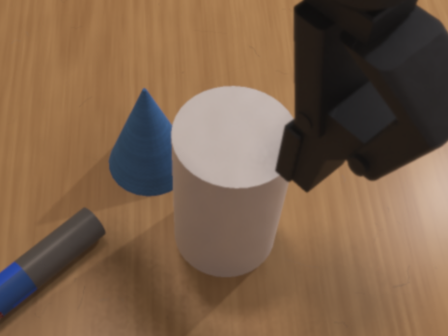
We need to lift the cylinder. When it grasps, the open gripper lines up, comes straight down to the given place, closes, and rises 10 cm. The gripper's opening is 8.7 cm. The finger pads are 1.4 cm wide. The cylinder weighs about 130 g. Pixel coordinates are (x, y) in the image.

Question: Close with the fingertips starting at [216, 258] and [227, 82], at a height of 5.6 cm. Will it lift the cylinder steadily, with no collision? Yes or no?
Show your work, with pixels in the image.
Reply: Way in: clear.
The fingers overlap it by 2.0 cm from their tips.
Width at the pads: 4.7 cm
Once gripped, the pads press on it head-on.
Weight: about 130 g
Center of mass: [229, 188], 0.4 cm horizontally from the middle of where it's gripped
The pads can hold that.
Answer: Yes
